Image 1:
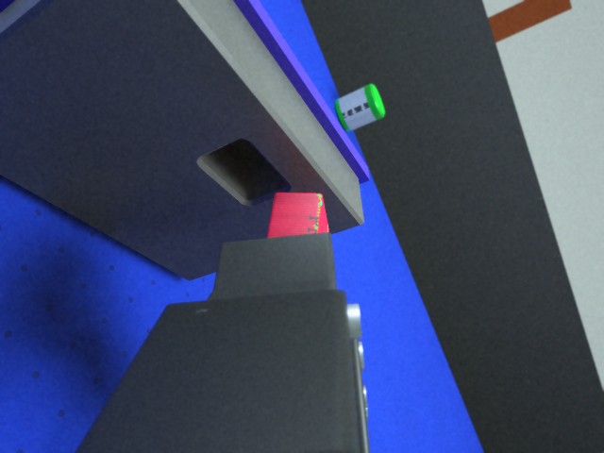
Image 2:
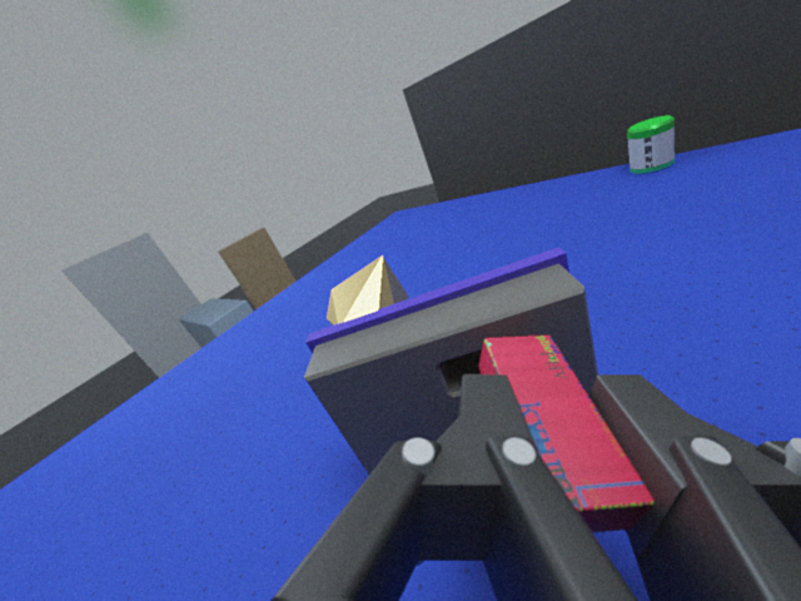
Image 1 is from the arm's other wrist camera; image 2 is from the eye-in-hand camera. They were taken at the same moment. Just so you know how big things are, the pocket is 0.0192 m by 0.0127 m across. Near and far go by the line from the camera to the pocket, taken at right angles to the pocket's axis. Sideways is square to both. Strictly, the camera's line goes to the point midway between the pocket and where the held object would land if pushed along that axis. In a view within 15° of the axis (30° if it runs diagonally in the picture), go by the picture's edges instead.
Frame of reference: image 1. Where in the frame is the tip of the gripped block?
[303, 212]
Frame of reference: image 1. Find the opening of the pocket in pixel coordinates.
[245, 175]
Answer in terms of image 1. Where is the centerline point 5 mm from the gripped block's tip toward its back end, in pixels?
[301, 230]
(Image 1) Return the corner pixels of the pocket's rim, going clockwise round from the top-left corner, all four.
[198, 161], [243, 140], [289, 188], [247, 205]
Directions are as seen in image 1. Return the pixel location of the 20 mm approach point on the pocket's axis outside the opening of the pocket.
[241, 246]
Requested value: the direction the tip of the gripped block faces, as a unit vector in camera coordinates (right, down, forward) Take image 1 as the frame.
[0.12, -0.87, 0.48]
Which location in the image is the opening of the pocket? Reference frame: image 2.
[475, 371]
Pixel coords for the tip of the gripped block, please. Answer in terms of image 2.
[513, 351]
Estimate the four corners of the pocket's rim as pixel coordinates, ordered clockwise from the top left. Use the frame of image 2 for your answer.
[438, 365], [501, 345], [511, 377], [451, 395]
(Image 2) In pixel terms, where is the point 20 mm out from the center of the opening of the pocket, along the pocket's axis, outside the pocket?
[490, 423]
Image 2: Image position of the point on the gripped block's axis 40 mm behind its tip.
[593, 518]
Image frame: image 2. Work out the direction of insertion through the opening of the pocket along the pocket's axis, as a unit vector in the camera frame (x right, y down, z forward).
[0.00, -0.46, 0.89]
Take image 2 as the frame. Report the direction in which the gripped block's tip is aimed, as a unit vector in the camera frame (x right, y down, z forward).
[-0.08, -0.59, 0.80]
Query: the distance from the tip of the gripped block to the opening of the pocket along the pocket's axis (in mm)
7 mm
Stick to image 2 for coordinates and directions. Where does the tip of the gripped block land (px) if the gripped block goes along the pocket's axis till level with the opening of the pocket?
[505, 336]
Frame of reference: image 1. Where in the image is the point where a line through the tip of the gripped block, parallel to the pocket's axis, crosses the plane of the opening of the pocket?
[302, 189]
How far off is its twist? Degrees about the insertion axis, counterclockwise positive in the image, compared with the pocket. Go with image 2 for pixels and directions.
-21
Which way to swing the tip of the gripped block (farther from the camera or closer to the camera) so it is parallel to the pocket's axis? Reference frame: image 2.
farther
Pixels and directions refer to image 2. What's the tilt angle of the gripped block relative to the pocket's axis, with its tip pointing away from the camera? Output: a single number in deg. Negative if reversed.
-10
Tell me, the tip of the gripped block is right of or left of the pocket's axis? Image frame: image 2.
right
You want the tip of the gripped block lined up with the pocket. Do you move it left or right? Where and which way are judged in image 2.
left
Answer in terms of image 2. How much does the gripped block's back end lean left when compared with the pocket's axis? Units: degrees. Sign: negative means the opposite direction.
0
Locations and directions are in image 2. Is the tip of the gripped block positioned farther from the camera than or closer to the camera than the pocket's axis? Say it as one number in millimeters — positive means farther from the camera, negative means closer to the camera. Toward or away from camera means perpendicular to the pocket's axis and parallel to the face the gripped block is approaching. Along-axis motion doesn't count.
-9
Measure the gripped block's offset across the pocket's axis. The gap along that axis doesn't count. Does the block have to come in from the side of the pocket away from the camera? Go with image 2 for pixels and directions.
No
